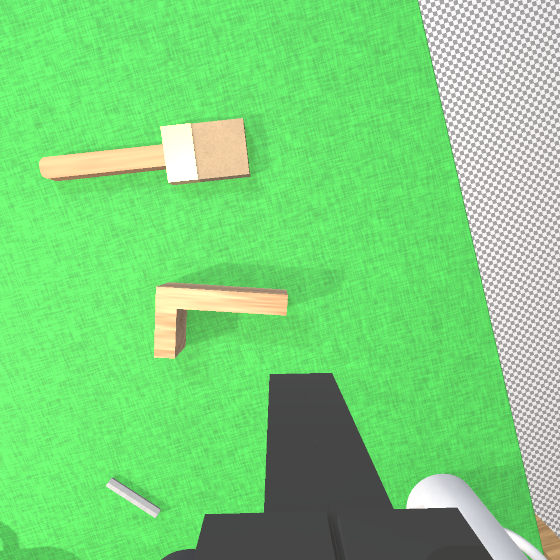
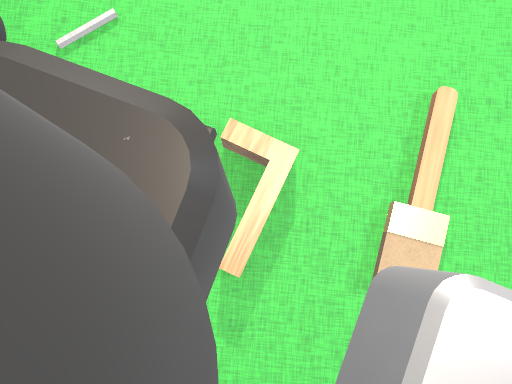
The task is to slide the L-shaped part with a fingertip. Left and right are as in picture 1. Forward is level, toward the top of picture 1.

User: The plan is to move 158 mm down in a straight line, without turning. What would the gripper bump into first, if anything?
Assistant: The L-shaped part
